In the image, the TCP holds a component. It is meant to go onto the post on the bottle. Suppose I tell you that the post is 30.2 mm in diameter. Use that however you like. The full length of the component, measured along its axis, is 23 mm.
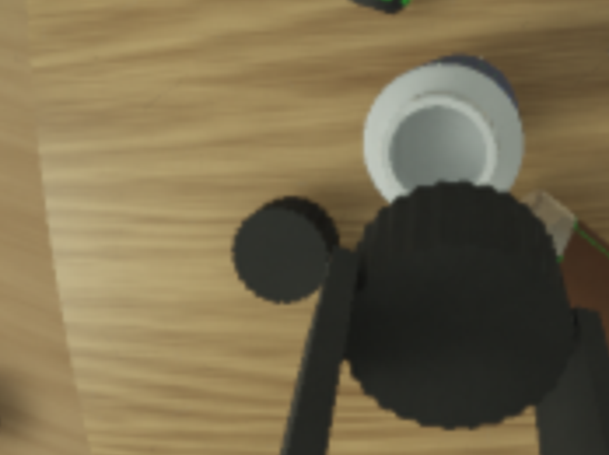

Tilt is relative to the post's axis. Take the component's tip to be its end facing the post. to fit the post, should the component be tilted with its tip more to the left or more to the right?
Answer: right

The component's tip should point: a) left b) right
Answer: b

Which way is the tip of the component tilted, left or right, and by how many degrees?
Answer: Left, 4 degrees

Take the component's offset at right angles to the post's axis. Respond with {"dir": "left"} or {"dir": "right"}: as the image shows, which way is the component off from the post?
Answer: {"dir": "right"}

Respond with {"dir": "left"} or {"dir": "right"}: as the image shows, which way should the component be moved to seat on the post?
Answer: {"dir": "left"}

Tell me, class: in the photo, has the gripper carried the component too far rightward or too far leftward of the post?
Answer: It has carried it too far rightward.

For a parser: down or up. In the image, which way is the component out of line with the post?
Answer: down

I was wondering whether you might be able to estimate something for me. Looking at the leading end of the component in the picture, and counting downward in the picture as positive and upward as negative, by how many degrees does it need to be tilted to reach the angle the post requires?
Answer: +15°
